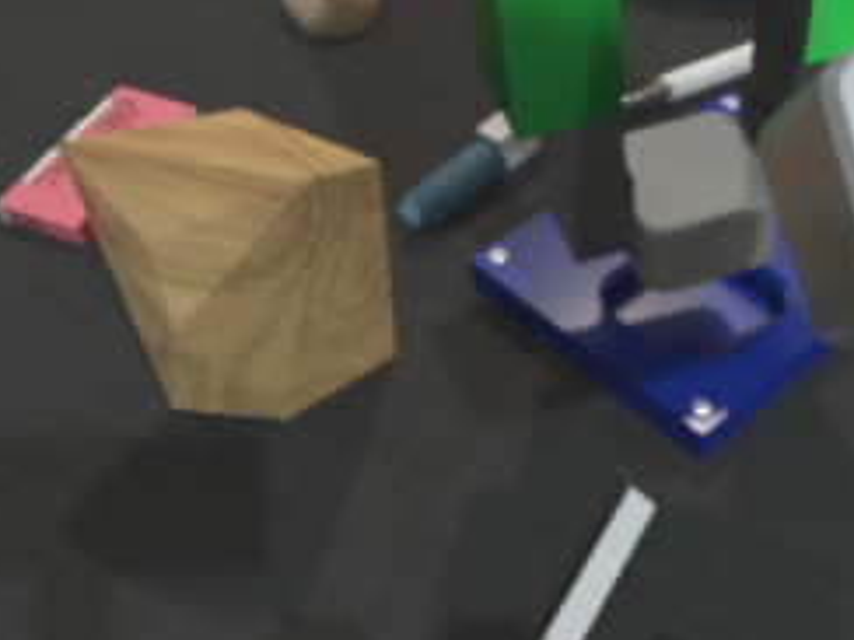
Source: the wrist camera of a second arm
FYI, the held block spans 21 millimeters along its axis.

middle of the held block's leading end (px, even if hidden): (688, 233)
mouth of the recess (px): (696, 293)
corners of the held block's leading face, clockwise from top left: (601, 208), (723, 173), (779, 259), (651, 298)
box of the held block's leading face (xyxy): [601, 173, 779, 298]
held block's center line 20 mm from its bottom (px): (690, 171)
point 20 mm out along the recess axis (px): (702, 236)
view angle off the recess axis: 45°
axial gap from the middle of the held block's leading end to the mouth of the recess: 18 mm
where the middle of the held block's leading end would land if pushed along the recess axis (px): (684, 283)

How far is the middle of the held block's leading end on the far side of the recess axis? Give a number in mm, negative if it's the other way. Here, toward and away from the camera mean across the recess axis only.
3

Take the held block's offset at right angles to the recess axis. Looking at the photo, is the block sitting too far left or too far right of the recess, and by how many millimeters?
Too far left, 3 mm

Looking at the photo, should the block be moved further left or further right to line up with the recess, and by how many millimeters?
Further right, 3 mm

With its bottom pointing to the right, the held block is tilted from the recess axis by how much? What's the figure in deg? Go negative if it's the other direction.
3

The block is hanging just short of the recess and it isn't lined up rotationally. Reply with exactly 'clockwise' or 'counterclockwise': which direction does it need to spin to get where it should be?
counterclockwise

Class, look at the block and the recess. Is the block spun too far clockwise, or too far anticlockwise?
clockwise
